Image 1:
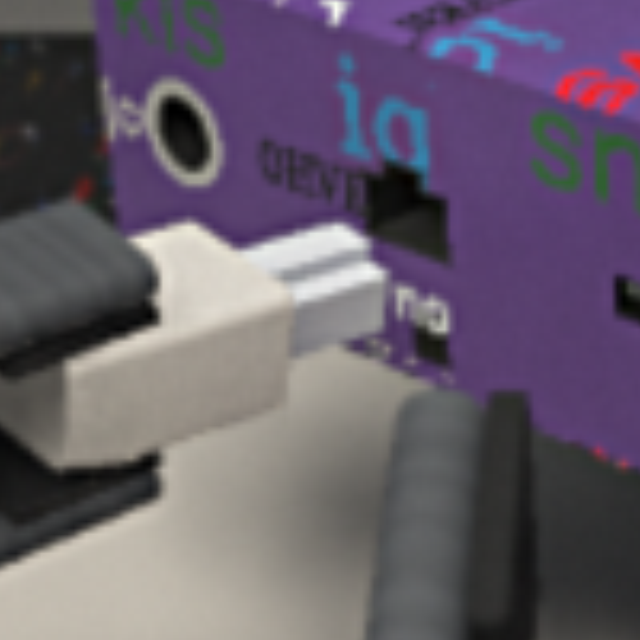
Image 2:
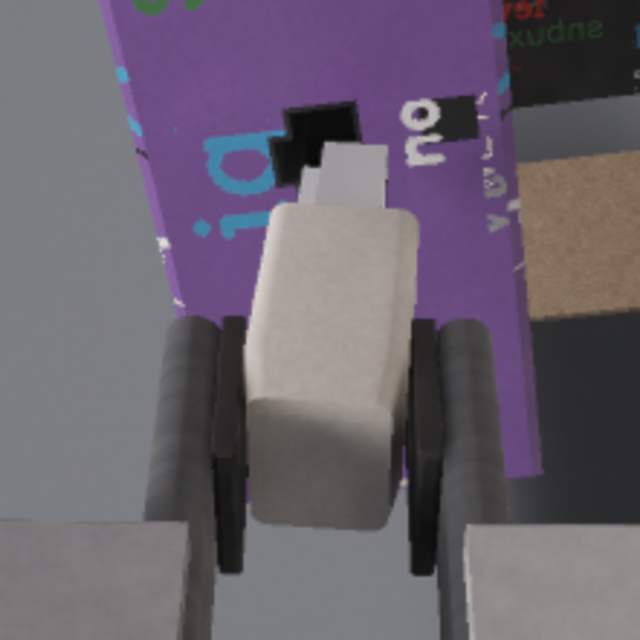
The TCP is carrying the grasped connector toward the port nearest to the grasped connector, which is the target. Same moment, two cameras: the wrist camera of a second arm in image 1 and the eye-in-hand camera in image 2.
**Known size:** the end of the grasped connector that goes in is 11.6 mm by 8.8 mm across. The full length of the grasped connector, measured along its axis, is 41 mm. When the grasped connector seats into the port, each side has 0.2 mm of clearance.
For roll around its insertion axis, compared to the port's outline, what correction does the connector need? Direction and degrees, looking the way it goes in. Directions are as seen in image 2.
Counterclockwise 9°

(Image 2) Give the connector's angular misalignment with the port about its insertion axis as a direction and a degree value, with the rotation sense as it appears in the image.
clockwise 9 deg

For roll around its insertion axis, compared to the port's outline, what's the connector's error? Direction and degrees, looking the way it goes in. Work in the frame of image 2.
Clockwise 9°

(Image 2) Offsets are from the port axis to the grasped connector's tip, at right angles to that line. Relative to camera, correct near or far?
Far

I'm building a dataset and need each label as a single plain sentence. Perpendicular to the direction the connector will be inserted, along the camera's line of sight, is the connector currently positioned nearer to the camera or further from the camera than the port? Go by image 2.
It is positioned nearer to the camera.

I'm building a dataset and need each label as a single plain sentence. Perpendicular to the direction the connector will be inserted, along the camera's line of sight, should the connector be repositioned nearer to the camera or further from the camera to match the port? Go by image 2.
It should be repositioned further from the camera.

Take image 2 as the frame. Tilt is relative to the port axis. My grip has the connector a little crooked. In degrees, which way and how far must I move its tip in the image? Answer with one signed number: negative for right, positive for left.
4°

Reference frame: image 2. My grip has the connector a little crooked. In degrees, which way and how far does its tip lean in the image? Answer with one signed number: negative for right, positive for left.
-4°

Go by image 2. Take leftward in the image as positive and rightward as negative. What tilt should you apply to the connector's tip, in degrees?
4°

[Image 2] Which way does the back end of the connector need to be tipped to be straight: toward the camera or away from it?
The back end needs to be tipped toward the camera.

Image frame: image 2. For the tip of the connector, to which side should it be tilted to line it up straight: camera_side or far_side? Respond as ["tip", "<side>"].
["tip", "far_side"]

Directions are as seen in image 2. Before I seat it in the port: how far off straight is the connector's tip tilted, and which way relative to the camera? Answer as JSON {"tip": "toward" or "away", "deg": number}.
{"tip": "toward", "deg": 4}

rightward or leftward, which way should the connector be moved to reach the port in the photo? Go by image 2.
leftward

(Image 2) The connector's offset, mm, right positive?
3 mm

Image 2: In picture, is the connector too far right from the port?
Yes
